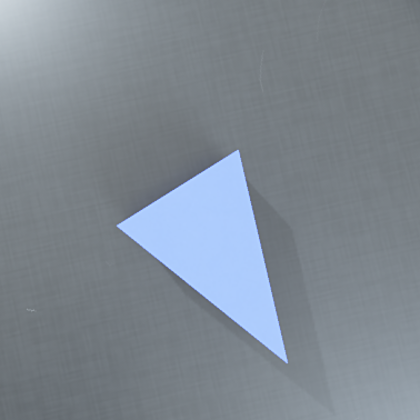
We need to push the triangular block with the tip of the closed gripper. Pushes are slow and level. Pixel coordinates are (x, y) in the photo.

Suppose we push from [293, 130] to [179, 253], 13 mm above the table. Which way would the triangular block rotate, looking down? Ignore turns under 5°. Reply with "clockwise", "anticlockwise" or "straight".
anticlockwise
